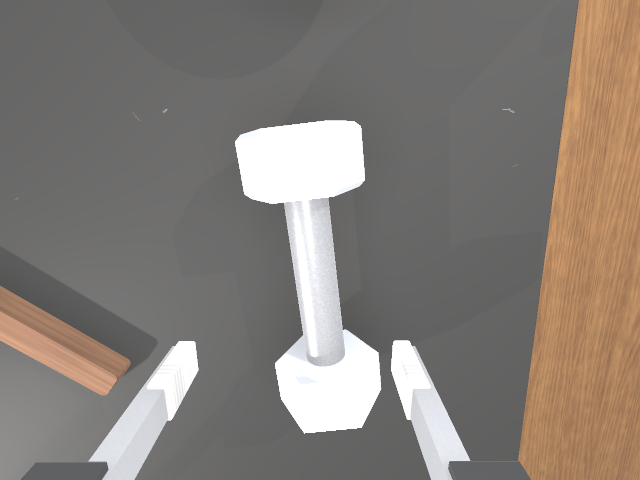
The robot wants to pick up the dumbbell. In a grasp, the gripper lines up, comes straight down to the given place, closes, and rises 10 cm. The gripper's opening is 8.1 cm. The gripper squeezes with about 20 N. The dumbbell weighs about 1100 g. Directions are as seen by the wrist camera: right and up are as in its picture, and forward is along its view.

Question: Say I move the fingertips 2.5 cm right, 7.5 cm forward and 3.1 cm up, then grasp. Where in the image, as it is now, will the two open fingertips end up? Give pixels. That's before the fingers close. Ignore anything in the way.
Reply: (280, 265) and (405, 265)

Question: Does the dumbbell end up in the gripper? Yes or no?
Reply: Yes
